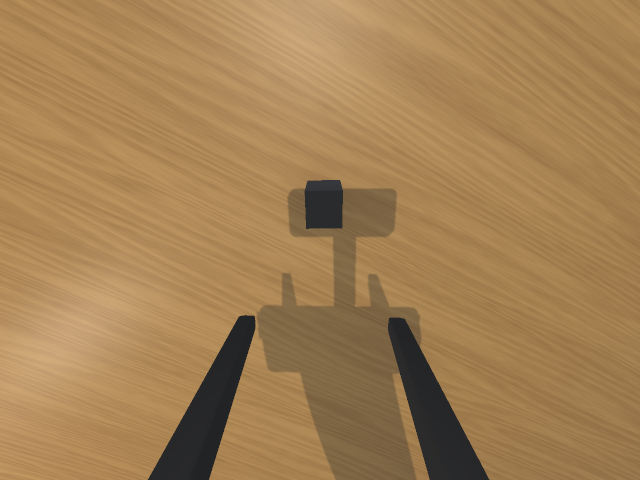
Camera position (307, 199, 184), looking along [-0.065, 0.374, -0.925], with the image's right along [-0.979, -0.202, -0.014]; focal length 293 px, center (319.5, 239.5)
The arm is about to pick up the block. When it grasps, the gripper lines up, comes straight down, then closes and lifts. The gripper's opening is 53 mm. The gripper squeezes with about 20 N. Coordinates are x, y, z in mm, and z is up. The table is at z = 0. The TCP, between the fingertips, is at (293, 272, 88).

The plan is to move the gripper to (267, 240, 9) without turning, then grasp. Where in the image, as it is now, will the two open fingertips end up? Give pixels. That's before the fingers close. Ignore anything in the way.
(330, 204) and (417, 205)

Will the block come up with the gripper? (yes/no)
no

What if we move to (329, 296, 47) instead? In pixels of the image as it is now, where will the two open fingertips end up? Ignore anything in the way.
(201, 297) and (297, 298)

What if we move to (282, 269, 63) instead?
(289, 286) and (400, 287)
